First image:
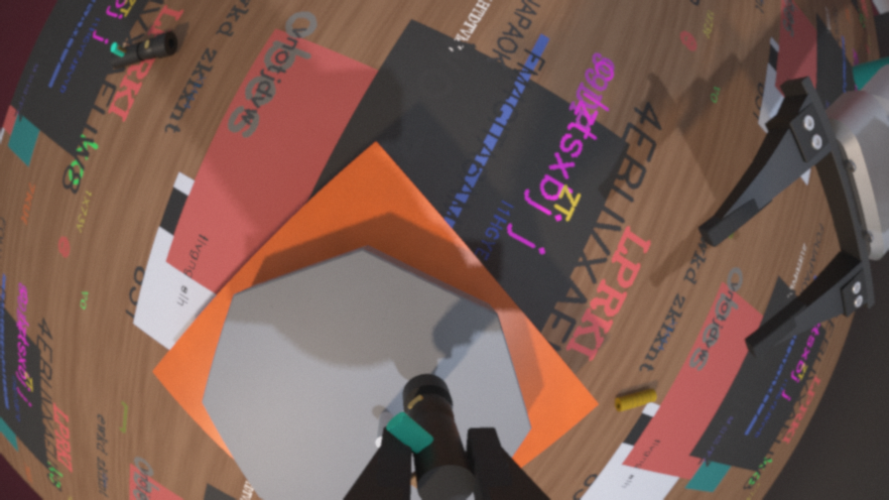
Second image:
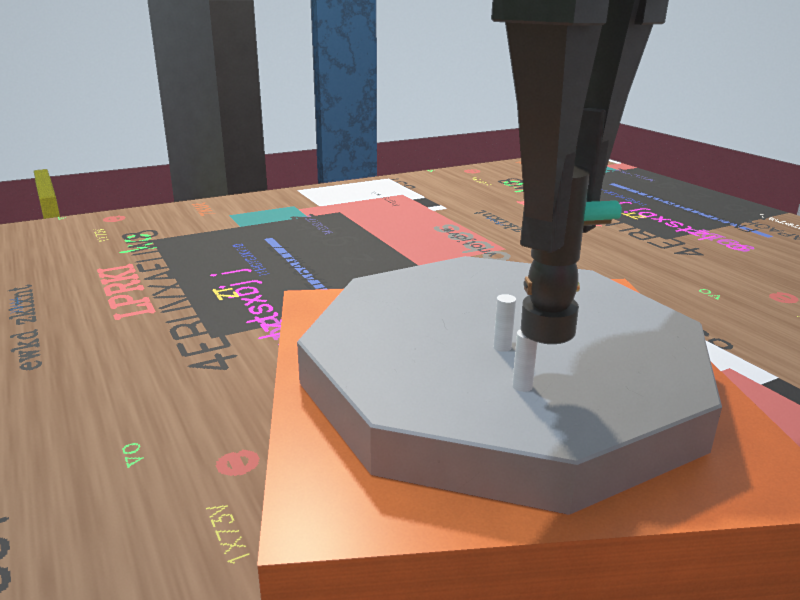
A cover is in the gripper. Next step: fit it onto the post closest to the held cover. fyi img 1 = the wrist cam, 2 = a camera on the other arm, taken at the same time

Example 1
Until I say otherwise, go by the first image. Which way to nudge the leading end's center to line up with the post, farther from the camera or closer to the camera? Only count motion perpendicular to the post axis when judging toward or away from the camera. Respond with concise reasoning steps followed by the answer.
The first image: leading end at (425, 394), post at (435, 404)
The second image: leading end at (547, 331), post at (527, 333)
Let g be the gap along the axis, d the offset away from the first image's camera, and s the offset to the right in the first image
s ≈ -2.7 mm
In the first image it looks -4.0 mm out along the axis: 0.49 g + 0.87 d + 0.02 s = -4.0
In the second image it looks 1.3 mm out along the axis: 0.89 g + 0.13 d - 0.44 s = 1.3
Solving: g = 0.9 mm, d = -5.0 mm
=> farther
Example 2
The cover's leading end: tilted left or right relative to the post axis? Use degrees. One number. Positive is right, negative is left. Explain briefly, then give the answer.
Leading end at (425, 394)
30 mm back along its center line: (436, 445)
If it were straight, that would be at (431, 445)
The difference has a component of 5.7 px right
At about 3.91 px/mm, that's 5.7 / 3.91 = 1.5 mm
Its back end leans asin(1.5 / 30) = 3° that way, so its leading end points left
=> -3
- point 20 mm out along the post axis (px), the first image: (440, 437)
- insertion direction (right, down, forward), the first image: [-0.09, -0.09, 0.99]
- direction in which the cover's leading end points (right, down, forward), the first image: [-0.14, -0.09, 0.99]
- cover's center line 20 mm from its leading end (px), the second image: (554, 267)
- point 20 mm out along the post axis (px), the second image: (534, 268)
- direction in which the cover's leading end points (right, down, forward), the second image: [0.02, 0.89, 0.46]
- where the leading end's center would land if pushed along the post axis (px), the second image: (547, 333)
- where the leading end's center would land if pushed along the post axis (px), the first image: (425, 393)
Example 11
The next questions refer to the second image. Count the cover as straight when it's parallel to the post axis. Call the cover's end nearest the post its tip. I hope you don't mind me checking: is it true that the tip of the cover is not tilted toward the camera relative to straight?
Yes
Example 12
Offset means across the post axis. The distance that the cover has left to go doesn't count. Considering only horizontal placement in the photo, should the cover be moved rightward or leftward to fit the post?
It should be moved leftward.
